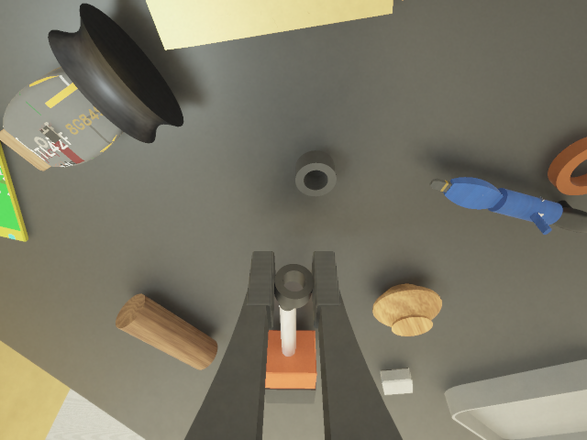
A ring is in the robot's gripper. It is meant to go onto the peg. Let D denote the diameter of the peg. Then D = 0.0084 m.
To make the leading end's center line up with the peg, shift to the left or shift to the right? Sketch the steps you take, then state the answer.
Leading end at (292, 291), peg at (287, 303)
Gap along the axis ≈ 25.8 mm
Pushed straight on, it lands at (292, 321)
Its miss has a component of 4.7 px to the right
Scale that way ≈ 2.05 px/mm
Offset = 4.7 / 2.05 = 2.3 mm
Answer: Left
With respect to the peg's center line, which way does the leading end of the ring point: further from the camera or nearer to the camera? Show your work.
If it were straight, the ring would be seen about 33° from end-on
It's seen about 27° from end-on
Its rear end leans 33 - 27 = 6° nearer to the camera, so its leading end points further from the camera
Answer: Further
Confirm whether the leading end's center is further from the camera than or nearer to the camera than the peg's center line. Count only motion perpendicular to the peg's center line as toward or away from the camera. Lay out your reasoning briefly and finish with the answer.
Leading end at (292, 291), peg at (287, 303)
Gap along the axis ≈ 25.8 mm
Pushed straight on, it lands at (292, 321)
Its miss has a component of 18.3 px nearer to the camera
Scale that way ≈ 1.85 px/mm
Offset = 18.3 / 1.85 = 9.9 mm
Answer: Nearer
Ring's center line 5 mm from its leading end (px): (293, 285)
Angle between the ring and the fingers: 84°
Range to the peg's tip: 15.9 cm
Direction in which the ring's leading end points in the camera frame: [-0.08, 0.64, 0.76]
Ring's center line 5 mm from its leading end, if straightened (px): (292, 284)
